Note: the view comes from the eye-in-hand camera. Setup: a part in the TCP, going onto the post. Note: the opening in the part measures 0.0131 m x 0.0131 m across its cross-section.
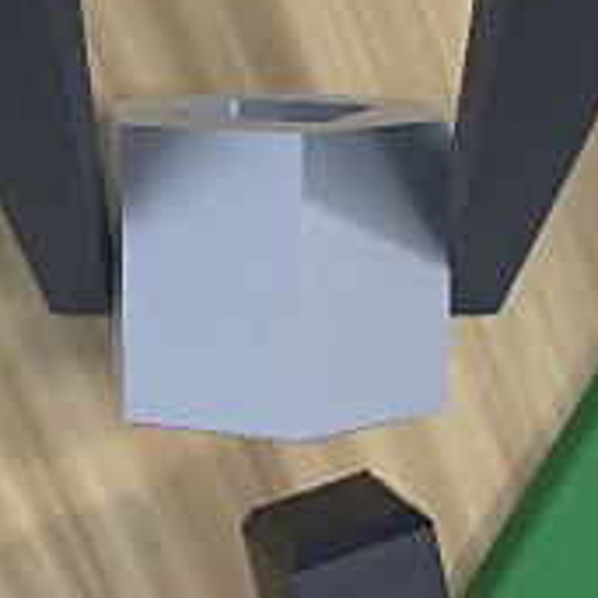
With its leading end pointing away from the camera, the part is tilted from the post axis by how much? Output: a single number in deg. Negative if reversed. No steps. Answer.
-4

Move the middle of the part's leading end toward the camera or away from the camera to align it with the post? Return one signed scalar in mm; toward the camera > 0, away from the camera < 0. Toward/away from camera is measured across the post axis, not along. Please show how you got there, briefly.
Leading end at (274, 393), post at (330, 507)
Gap along the axis ≈ 9.3 mm
Pushed straight on, it lands at (299, 497)
Its miss has a component of 17.0 px away from the camera
Scale that way ≈ 4.85 px/mm
Offset = 17.0 / 4.85 = 3.5 mm
=> 3.5

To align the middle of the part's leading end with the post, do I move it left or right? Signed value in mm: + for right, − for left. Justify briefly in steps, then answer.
Leading end at (274, 393), post at (330, 507)
Gap along the axis ≈ 9.3 mm
Pushed straight on, it lands at (299, 497)
Its miss has a component of 28.1 px left
Scale that way ≈ 12.32 px/mm
Offset = 28.1 / 12.32 = 2.3 mm
=> 2.3

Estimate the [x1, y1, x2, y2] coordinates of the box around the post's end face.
[249, 467, 415, 551]

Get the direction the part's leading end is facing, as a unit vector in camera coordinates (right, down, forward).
[0.00, 0.98, 0.19]

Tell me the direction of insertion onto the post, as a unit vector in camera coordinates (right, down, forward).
[0.22, 0.94, 0.26]

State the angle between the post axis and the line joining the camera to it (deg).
67°

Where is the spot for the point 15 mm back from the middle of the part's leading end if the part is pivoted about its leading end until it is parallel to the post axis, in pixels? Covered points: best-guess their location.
(232, 218)

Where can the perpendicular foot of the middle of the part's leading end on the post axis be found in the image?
(305, 401)

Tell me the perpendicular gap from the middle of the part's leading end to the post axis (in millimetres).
4.2 mm
